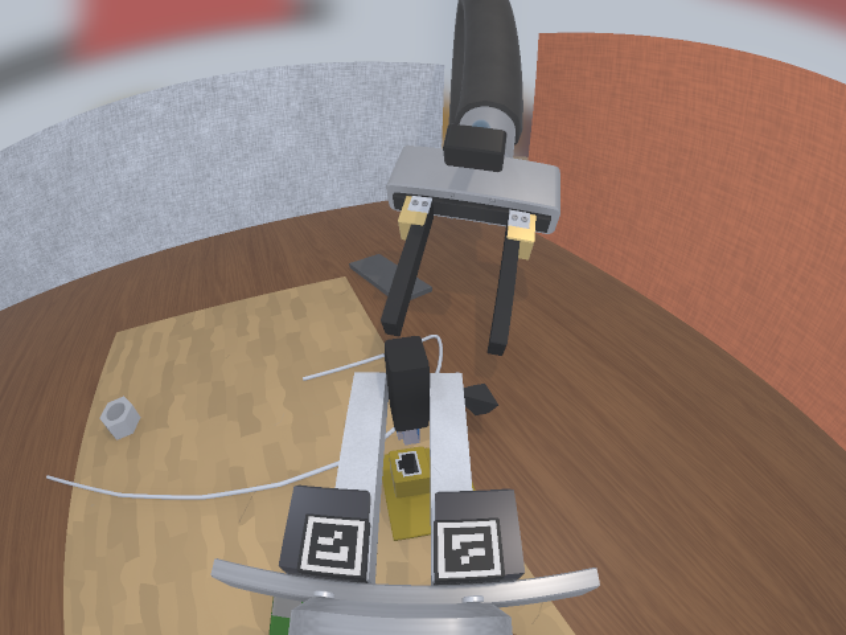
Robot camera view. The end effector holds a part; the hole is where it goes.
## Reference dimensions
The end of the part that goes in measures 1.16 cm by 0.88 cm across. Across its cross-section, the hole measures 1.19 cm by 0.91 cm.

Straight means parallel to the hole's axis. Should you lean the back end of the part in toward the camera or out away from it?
away
